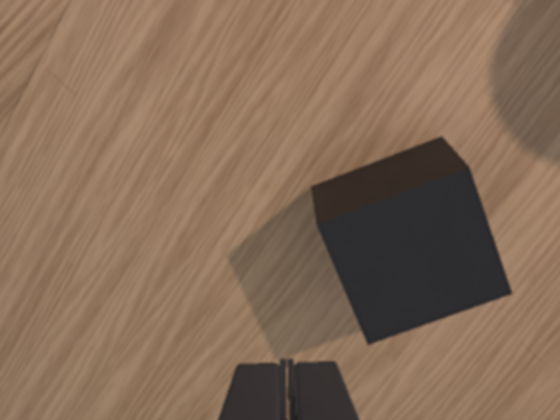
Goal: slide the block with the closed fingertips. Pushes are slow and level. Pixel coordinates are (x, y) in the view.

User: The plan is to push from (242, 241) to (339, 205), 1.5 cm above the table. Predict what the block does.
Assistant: It slides, and turns clockwise by about 20° (seen from above).
